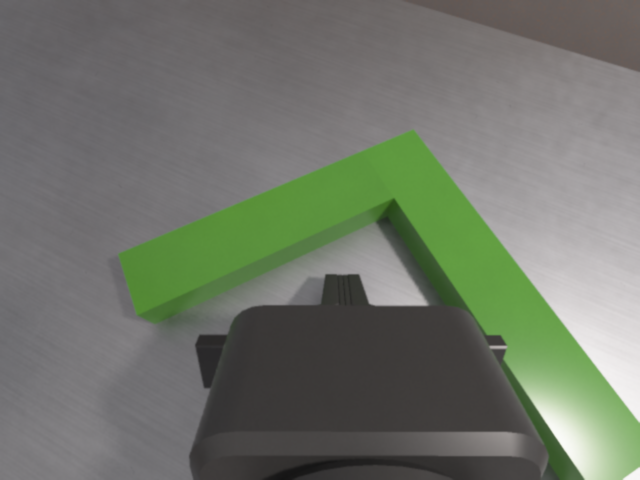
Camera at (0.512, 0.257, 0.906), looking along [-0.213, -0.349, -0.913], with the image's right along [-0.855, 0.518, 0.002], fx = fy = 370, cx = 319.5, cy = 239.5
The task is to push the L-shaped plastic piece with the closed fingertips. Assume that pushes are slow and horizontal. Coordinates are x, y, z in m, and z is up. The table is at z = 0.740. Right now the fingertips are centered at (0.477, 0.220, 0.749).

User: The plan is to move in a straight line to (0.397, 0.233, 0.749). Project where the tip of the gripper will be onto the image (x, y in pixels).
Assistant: (498, 222)

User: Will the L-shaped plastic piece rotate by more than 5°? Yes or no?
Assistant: No

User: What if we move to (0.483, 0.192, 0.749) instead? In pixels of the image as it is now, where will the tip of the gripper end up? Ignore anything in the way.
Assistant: (299, 239)

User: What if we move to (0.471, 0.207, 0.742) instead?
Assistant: (337, 257)
